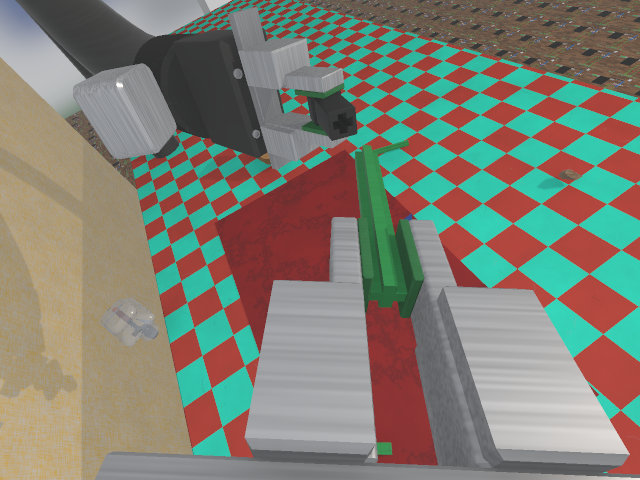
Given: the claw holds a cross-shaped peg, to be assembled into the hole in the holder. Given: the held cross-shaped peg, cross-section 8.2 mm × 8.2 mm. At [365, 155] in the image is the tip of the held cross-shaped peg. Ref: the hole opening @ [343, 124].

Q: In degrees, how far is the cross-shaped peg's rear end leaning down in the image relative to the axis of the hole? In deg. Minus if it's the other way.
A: 3

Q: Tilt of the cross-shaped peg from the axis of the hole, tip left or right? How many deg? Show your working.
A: Tip at [365, 155]
50 mm back along its center line: [379, 243]
If it were straight, that would be at [434, 231]
The difference has a component of 50.3 px left
At about 3.46 px/mm, that's 50.3 / 3.46 = 14.5 mm
Its rear end leans asin(14.5 / 50) = 17° that way, so its tip points right
So: 17 degrees right

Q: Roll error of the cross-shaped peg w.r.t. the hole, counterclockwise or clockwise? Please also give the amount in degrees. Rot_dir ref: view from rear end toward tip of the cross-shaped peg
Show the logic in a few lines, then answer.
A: Across its tip, its midline runs from [354, 154] to [376, 155]
Matched to the hole, that would run from [354, 156] to [376, 153]
So it's rolled about 10° clockwise
So: 10 degrees clockwise

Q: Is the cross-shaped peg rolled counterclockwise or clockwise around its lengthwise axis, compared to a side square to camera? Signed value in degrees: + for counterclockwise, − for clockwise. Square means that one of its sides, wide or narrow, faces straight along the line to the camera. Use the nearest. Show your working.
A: Across its tip, its midline runs from [354, 154] to [376, 155]
Square to the camera, that would run from [355, 157] to [376, 152]
So it's rolled about 15° clockwise
So: -15

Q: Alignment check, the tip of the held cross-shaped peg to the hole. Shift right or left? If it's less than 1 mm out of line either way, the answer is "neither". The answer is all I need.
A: neither

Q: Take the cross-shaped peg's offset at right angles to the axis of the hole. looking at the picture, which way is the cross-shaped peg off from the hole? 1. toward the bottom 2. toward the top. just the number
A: 1

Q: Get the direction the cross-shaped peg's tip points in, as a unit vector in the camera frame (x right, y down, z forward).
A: [0.03, -0.67, 0.74]

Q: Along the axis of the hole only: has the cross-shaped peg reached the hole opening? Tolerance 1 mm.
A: No

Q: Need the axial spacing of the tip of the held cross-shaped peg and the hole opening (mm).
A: 26.8

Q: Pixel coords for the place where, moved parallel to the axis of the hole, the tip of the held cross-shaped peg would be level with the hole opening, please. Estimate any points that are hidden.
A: [343, 130]

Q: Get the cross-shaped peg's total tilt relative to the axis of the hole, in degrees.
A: 17

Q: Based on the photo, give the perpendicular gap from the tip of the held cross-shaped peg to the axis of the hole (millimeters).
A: 3.0
